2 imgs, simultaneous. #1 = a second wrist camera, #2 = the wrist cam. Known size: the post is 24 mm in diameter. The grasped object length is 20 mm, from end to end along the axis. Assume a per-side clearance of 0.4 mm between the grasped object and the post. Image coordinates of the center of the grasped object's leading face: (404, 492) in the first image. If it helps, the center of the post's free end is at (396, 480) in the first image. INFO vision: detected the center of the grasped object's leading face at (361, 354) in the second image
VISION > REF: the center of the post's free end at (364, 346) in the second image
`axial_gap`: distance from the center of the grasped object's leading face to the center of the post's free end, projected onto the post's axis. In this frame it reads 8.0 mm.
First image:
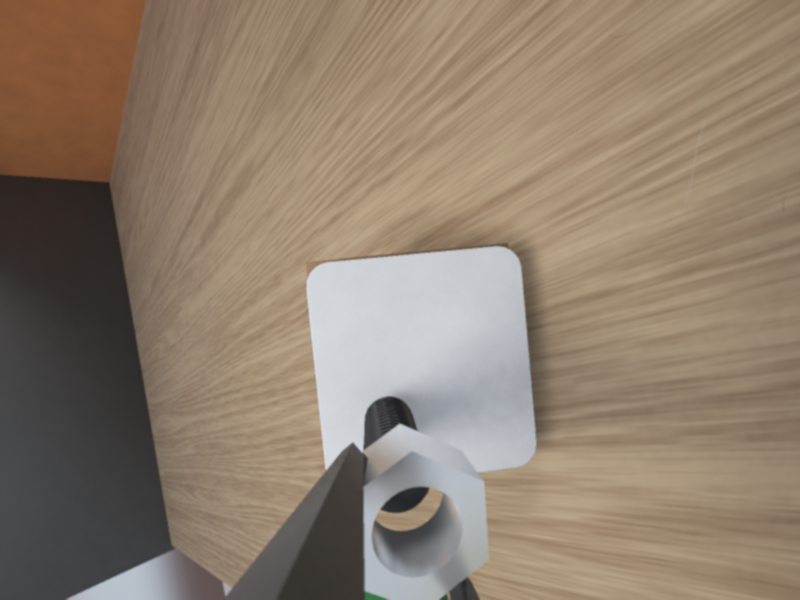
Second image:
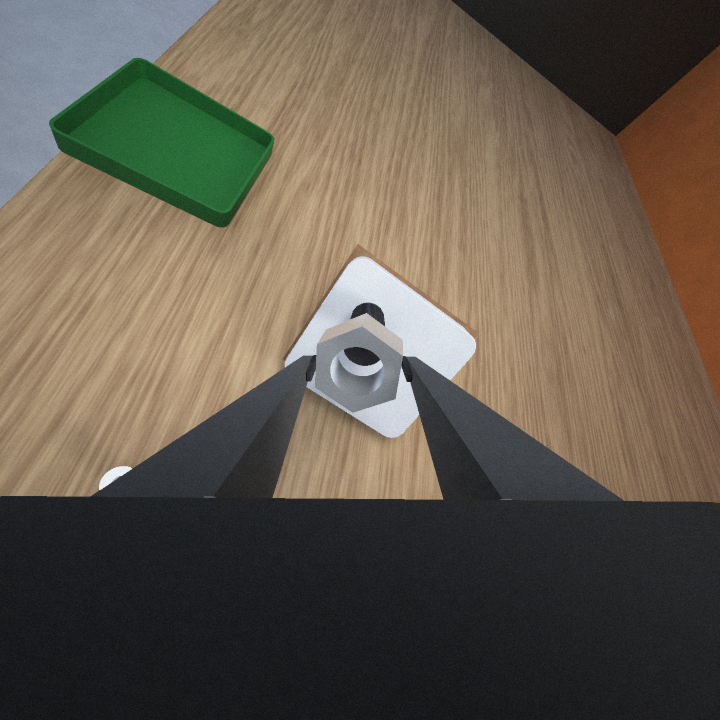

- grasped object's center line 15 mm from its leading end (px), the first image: (413, 520)
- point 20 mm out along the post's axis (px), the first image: (401, 514)
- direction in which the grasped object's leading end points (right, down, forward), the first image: [-0.15, -0.04, 0.99]
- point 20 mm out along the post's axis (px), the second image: (363, 359)
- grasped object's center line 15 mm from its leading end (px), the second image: (358, 367)
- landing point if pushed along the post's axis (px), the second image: (362, 349)
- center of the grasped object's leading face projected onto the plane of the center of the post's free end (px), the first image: (402, 480)
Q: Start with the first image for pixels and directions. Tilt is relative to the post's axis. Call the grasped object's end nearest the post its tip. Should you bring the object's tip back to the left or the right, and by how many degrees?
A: The right, 5°
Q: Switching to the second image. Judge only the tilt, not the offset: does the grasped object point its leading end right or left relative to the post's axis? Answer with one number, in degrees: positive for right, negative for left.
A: 3
